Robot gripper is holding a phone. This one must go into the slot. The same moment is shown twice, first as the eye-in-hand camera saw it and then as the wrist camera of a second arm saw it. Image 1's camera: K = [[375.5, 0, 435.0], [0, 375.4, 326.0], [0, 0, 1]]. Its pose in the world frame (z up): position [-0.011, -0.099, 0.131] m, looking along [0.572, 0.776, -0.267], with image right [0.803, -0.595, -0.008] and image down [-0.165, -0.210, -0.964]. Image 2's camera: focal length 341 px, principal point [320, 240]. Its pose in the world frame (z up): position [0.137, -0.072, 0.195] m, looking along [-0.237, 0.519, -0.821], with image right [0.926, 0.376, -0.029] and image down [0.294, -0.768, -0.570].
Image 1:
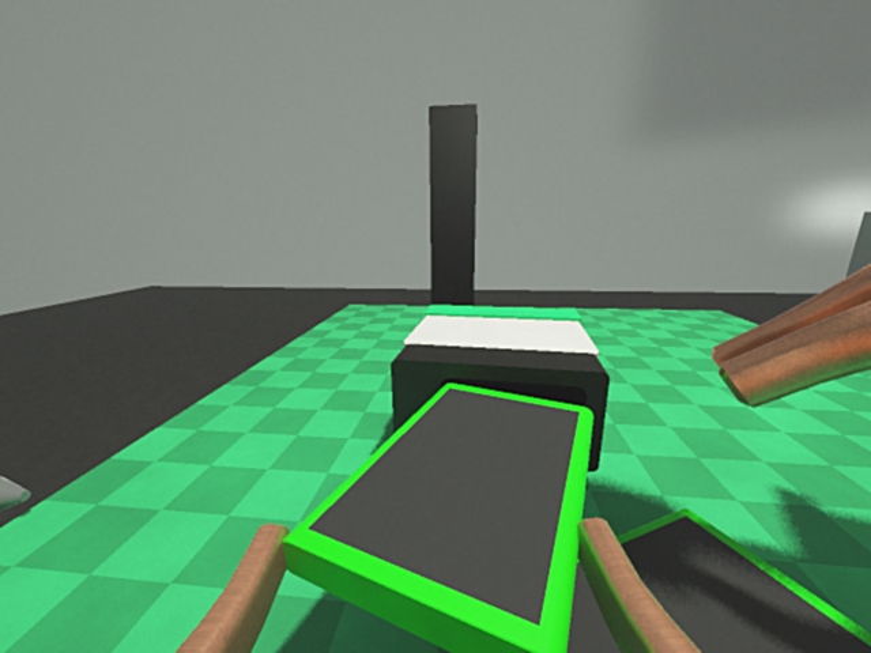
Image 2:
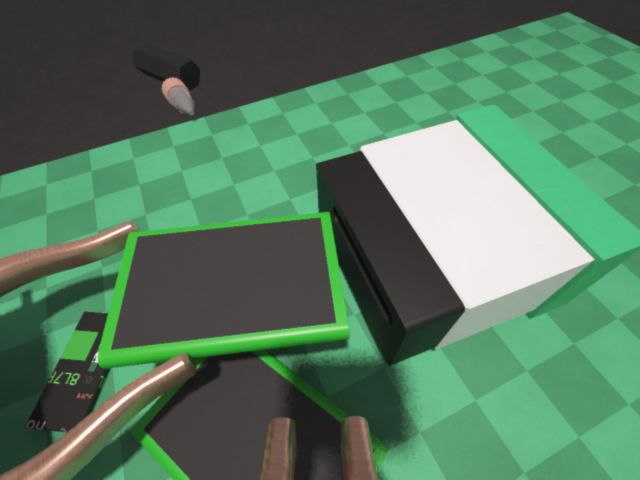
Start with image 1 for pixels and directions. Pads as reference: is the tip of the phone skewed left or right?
right
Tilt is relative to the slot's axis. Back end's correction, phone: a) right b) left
a
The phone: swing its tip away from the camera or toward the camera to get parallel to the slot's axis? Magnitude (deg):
toward, 1°
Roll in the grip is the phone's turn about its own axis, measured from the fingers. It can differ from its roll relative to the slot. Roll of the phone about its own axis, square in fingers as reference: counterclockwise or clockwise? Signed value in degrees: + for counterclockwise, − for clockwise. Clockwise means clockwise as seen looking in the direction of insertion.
0
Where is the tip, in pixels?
[512, 404]
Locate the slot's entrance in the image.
[511, 393]
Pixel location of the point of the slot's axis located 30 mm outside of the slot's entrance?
[511, 425]
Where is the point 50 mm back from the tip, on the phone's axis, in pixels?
[477, 466]
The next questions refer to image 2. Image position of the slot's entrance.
[359, 260]
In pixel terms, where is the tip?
[338, 269]
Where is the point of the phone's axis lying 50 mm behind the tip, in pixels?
[235, 280]
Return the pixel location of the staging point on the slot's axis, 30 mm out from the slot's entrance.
[301, 280]
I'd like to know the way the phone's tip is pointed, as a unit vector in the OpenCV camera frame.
[0.99, -0.11, 0.05]
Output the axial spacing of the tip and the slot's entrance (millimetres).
11 mm
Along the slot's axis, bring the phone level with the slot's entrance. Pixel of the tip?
[359, 261]
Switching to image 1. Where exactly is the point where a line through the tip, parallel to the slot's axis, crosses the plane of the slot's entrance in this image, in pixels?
[512, 394]
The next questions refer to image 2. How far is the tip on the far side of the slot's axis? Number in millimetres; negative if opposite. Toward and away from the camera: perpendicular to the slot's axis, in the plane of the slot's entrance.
0
